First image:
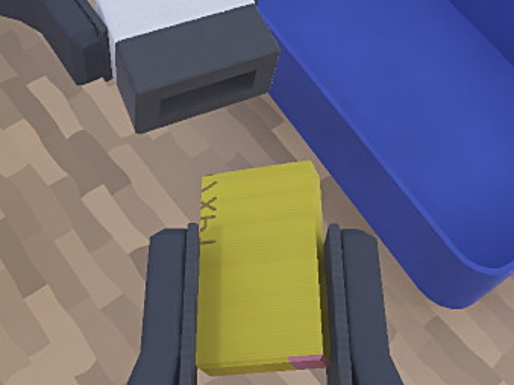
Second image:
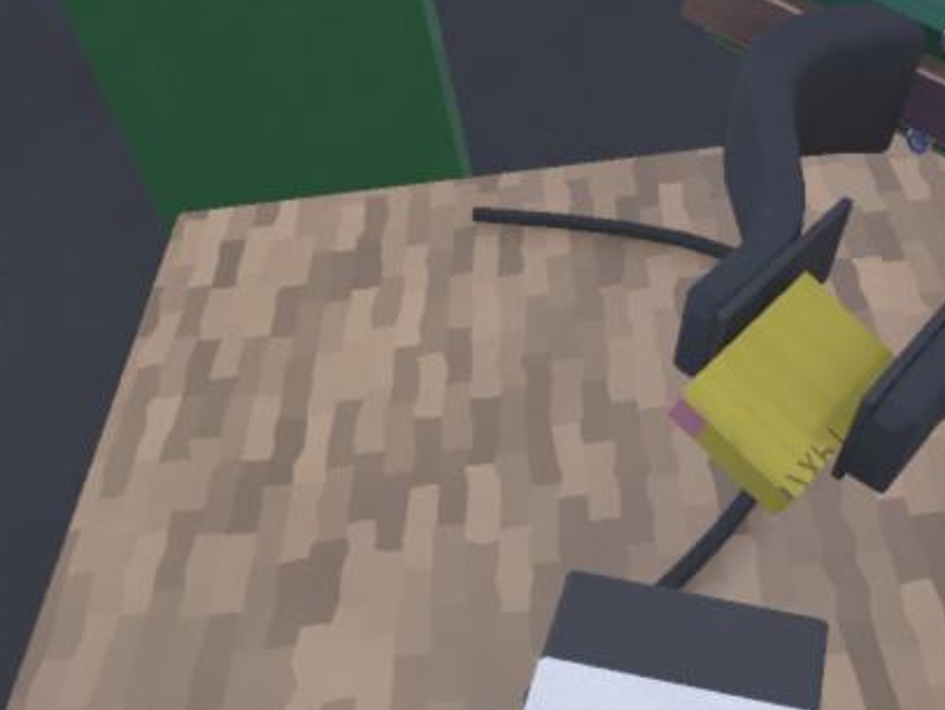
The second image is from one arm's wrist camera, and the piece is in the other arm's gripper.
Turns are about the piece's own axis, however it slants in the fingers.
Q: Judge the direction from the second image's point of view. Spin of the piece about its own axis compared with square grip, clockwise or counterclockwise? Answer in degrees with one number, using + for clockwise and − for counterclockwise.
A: 18.4
